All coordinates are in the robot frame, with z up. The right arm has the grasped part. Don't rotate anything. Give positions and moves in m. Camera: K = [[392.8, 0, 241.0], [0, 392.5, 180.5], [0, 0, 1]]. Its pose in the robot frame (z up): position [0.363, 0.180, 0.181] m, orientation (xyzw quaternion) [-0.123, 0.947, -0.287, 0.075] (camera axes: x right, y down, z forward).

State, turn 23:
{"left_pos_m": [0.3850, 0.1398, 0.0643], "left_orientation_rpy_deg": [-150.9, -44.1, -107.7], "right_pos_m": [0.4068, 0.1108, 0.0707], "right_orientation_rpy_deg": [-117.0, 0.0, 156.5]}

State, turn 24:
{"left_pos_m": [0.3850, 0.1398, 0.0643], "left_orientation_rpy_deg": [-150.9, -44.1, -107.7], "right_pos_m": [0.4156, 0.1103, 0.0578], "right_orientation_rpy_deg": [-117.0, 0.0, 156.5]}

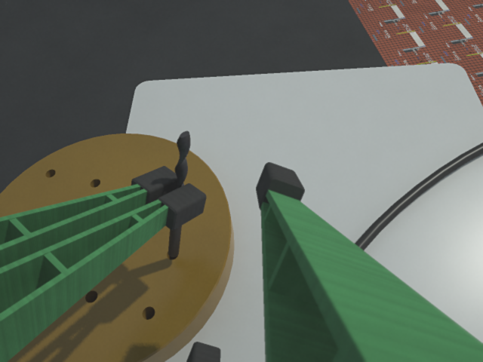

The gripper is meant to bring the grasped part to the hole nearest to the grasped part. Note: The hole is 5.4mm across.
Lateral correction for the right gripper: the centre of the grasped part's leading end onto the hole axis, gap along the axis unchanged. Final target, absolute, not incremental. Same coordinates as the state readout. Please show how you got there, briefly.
Now at [0.4156, 0.1103, 0.0578]
Move by [0.0022, -0.0015, 0.0000]
x: 0.4156 + 0.0022 = 0.4178
y: 0.1103 - 0.0015 = 0.1088
z: 0.0578 + 0.0000 = 0.0578
Answer: [0.4178, 0.1088, 0.0578]
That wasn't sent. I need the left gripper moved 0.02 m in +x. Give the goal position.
[0.4050, 0.1398, 0.0643]
